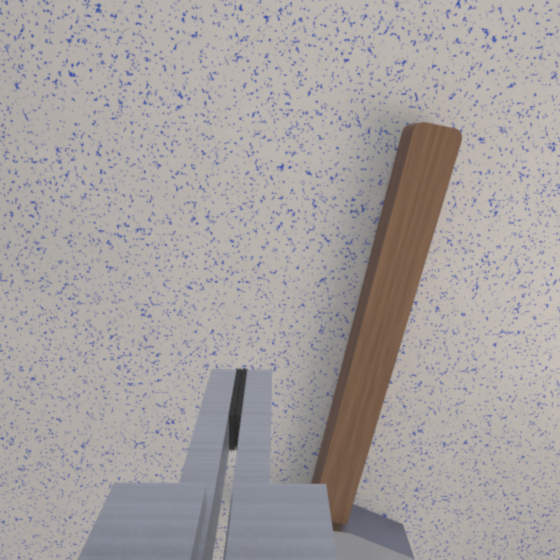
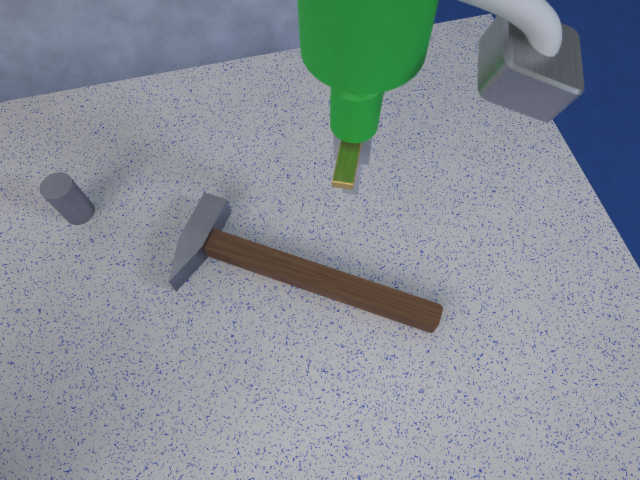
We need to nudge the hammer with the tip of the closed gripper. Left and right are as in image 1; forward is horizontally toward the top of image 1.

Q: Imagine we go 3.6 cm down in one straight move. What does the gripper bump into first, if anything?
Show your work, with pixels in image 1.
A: Path of the gripper's tip: (242, 384) to (249, 336)
Height above the table: 6.8 cm to 3.2 cm
Nothing is in the way.
Answer: Nothing
